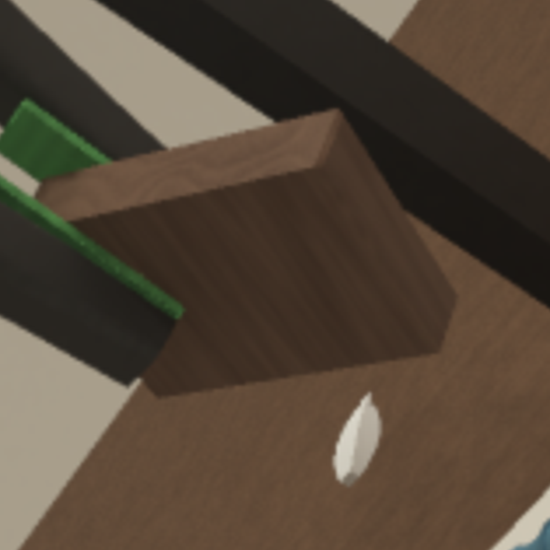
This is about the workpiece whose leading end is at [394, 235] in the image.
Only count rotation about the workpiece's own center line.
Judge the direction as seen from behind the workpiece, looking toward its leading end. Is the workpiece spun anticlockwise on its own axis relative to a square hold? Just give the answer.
No

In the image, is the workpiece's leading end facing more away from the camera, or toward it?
Toward
